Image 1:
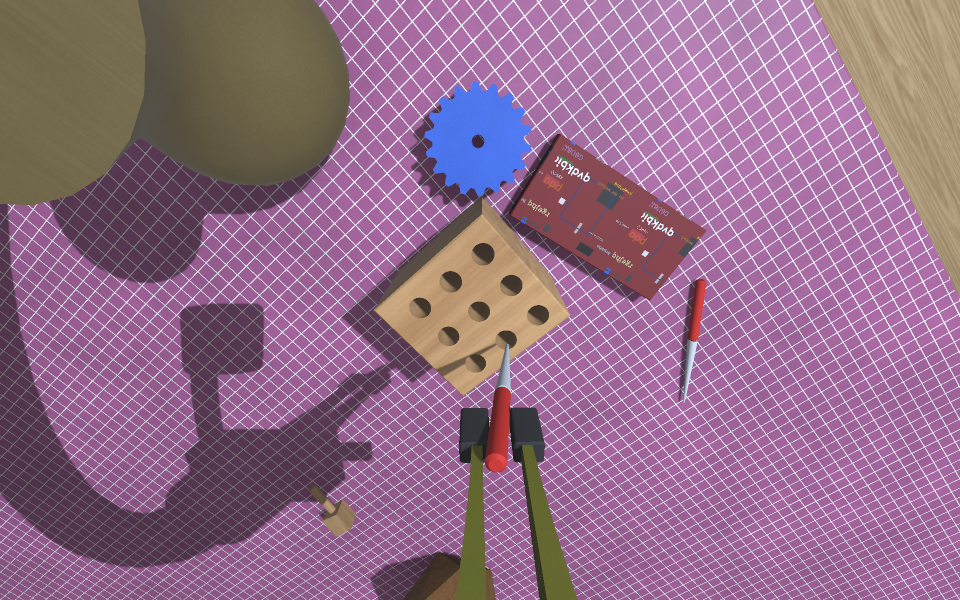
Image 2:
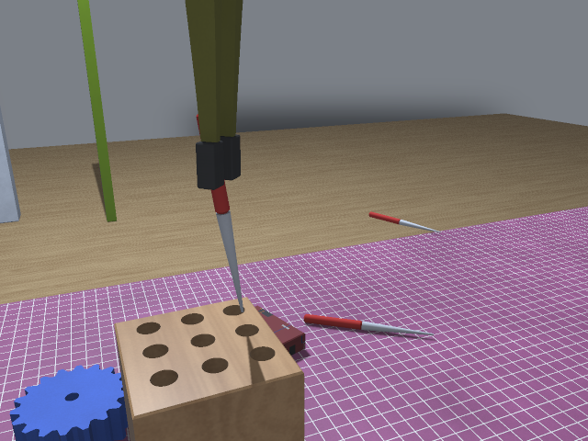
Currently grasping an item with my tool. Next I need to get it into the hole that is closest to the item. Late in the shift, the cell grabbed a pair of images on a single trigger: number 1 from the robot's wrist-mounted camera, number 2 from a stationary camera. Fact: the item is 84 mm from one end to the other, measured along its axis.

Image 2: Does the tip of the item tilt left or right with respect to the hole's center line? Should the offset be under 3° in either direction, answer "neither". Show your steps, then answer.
Tip at (242, 311)
50 mm back along its center line: (220, 200)
If it were straight, that would be at (237, 196)
The difference has a component of 16.4 px left
At about 2.62 px/mm, that's 16.4 / 2.62 = 6.3 mm
Its rear end leans asin(6.3 / 50) = 7° that way, so its tip points right
Answer: Right

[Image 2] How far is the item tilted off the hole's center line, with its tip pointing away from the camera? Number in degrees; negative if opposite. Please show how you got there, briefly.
Tip at (242, 311)
50 mm back along its center line: (220, 200)
If it were straight, that would be at (237, 196)
The difference has a component of 1.5 px towards the camera
At about 0.73 px/mm, that's 1.5 / 0.73 = 2.1 mm
Its rear end leans asin(2.1 / 50) = 2° that way, so its tip points away from the camera
Answer: 2

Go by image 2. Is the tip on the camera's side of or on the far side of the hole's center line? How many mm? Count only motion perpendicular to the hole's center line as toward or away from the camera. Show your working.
Image 2: tip at (242, 311), hole at (247, 330)
Image 1: tip at (507, 344), hole at (506, 340)
Let g be the gap along the axis, d the offset away from image 2's camera, and s the offset to the right in image 2
s ≈ -1.6 mm
In image 2 it looks 7.7 mm out along the axis: 0.86 g + 0.51 d = 7.7
In image 1 it looks 0.3 mm across the axis (right is positive): 0.95 d + 0.3 s = 0.3
Solving: g = 8.5 mm, d = 0.8 mm
Answer: 0.8 mm to the far side
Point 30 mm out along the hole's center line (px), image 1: (509, 373)
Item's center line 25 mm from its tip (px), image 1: (505, 368)
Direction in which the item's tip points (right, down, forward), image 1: [0.12, -0.26, 0.96]
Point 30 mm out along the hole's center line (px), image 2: (244, 265)
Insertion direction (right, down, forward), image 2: [0.01, 0.95, 0.32]
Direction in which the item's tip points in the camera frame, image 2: [0.13, 0.92, 0.37]
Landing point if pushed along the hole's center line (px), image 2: (243, 329)
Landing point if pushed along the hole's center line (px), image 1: (506, 336)
